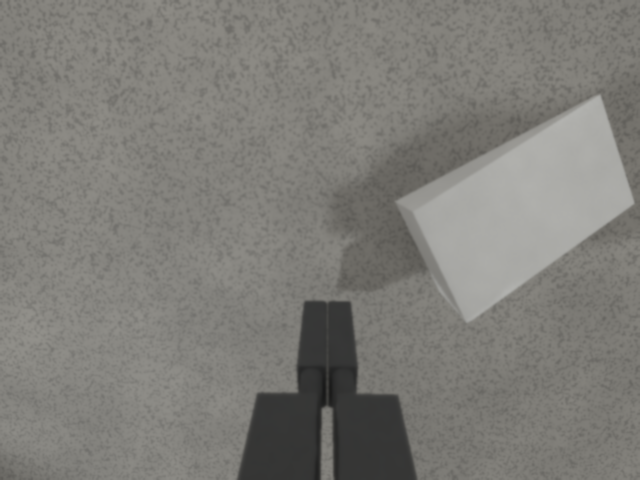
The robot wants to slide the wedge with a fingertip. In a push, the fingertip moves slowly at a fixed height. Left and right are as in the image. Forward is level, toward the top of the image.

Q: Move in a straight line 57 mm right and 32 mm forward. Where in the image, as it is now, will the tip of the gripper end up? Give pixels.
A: (469, 250)

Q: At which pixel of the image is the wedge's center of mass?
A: (496, 219)

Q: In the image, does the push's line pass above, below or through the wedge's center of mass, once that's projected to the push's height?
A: Through it

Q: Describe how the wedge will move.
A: It slides along with almost no turn.
